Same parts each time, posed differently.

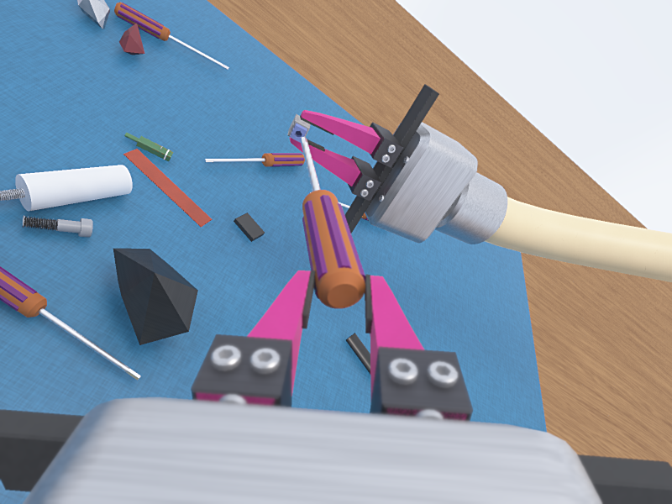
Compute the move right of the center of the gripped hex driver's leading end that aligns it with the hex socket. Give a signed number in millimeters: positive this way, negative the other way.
-3.7

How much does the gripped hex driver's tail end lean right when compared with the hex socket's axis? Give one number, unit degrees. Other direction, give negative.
7

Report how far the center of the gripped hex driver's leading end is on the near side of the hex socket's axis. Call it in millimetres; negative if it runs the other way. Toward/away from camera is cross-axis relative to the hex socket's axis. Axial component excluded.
2.5
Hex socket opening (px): (298, 134)
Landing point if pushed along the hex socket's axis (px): (304, 131)

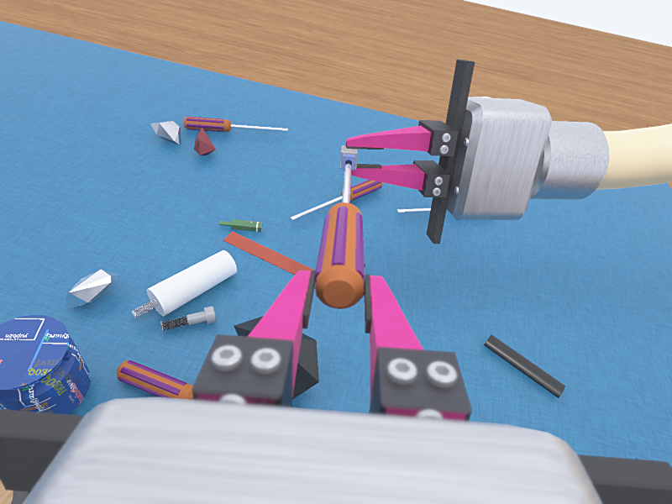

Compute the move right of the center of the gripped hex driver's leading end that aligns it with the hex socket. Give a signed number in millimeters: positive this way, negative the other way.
0.0

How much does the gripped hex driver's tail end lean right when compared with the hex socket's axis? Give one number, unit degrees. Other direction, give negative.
0

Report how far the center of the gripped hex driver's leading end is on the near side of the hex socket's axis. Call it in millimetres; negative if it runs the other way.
0.0
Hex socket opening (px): (348, 163)
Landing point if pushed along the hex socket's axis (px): (348, 163)

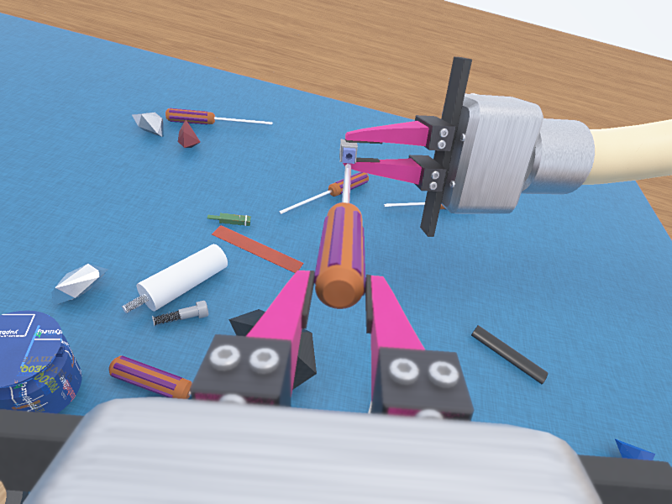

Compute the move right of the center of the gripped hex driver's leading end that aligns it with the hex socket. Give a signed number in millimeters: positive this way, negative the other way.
1.4

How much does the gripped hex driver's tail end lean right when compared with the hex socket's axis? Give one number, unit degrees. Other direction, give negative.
-3

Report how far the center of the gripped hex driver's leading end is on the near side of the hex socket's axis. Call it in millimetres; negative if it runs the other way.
-2.6
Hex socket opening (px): (349, 156)
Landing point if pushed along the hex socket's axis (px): (347, 160)

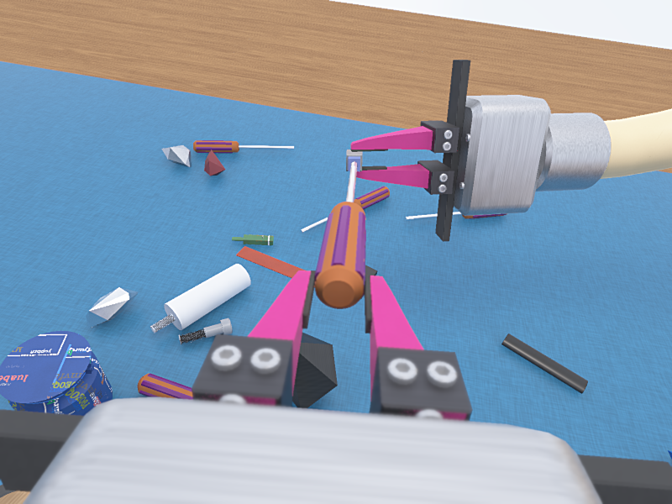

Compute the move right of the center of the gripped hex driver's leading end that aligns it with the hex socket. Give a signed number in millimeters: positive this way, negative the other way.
-0.2

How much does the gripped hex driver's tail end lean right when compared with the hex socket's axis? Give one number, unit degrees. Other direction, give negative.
-2

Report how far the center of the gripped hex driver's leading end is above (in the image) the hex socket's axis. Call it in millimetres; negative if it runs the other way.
4.1
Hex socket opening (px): (354, 165)
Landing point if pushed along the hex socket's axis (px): (354, 159)

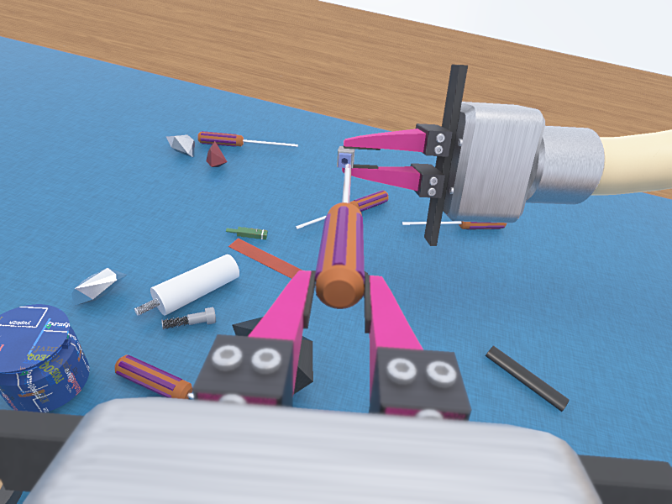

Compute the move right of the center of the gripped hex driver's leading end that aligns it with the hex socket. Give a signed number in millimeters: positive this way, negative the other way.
-3.6

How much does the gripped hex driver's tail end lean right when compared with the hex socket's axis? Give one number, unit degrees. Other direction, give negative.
2

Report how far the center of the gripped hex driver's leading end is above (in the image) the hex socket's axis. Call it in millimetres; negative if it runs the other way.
0.1
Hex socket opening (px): (344, 161)
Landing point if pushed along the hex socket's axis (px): (349, 161)
